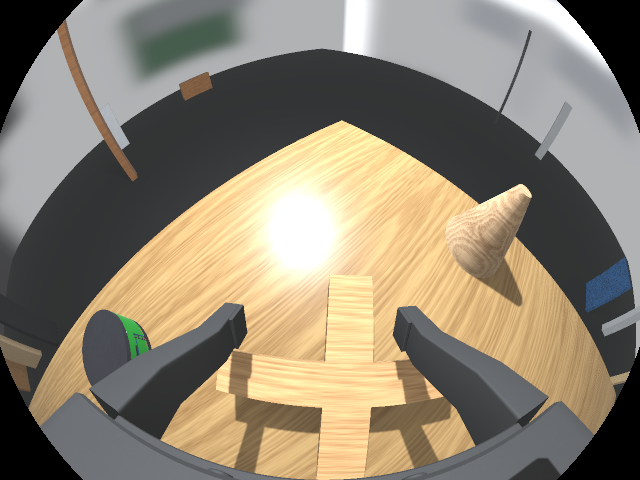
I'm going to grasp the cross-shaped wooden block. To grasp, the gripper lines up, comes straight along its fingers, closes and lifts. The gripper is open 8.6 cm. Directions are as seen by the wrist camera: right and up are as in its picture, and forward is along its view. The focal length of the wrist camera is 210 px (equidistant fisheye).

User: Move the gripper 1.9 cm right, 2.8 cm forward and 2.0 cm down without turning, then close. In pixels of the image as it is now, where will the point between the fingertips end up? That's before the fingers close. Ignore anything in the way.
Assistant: (347, 333)

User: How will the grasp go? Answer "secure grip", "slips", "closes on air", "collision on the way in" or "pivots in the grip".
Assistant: collision on the way in

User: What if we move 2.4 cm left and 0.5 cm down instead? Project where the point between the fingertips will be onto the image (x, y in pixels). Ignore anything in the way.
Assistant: (278, 330)

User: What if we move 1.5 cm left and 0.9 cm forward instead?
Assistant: (295, 317)

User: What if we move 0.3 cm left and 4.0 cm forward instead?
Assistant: (316, 302)

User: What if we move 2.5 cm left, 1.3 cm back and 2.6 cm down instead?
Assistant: (275, 372)

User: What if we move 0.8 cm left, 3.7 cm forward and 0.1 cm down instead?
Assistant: (309, 305)

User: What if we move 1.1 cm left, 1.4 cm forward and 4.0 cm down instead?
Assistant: (303, 367)

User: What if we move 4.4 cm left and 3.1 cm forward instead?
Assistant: (259, 304)
